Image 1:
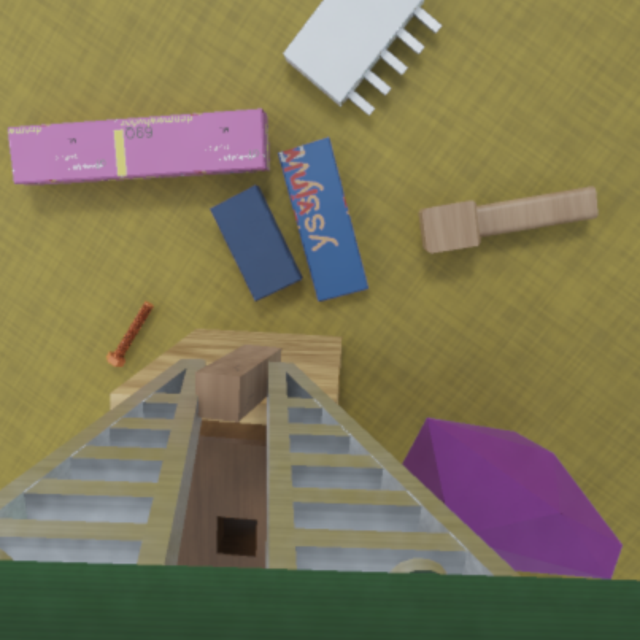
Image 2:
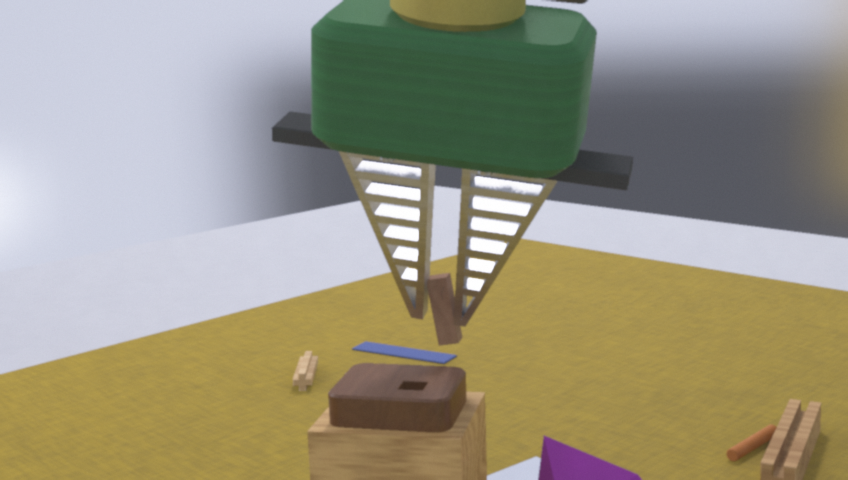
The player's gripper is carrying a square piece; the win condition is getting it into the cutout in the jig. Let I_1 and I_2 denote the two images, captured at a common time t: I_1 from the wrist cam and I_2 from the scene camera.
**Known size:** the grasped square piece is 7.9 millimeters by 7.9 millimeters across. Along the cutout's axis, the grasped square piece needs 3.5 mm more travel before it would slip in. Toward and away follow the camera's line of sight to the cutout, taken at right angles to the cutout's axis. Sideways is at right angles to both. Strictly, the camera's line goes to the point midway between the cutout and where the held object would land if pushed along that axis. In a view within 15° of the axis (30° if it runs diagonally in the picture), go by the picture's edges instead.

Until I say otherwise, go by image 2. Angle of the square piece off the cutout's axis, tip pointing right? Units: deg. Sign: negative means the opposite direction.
8.9
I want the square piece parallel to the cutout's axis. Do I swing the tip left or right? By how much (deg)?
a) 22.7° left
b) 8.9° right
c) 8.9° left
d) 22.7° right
c
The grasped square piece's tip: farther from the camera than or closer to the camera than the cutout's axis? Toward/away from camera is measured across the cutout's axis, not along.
farther
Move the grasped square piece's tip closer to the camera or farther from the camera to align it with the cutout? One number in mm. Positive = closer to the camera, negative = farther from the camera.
38.6
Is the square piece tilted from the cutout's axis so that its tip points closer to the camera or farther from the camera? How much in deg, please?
closer, 2.7°
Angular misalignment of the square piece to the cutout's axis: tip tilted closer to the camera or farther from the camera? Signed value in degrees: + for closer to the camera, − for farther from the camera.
2.7
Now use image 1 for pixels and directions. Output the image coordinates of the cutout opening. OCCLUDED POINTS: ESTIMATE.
(236, 537)
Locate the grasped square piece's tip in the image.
(262, 364)
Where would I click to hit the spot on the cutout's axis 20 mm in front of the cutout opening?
(218, 587)
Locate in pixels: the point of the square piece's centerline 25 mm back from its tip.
(219, 395)
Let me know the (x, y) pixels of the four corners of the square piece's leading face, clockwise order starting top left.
(244, 344), (281, 347), (279, 385), (243, 381)
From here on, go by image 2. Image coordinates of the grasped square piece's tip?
(450, 341)
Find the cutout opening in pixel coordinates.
(413, 385)
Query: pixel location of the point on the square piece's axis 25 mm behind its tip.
(438, 279)
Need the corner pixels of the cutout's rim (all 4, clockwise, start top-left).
(403, 380), (428, 381), (422, 390), (397, 389)
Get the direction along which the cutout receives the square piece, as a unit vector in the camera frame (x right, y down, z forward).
[0.04, 0.98, 0.21]
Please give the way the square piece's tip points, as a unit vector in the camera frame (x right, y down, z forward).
[0.19, 0.97, 0.16]
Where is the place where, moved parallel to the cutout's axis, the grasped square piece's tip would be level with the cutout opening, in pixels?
(451, 350)
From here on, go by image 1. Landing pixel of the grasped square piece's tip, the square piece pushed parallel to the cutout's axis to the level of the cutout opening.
(264, 361)
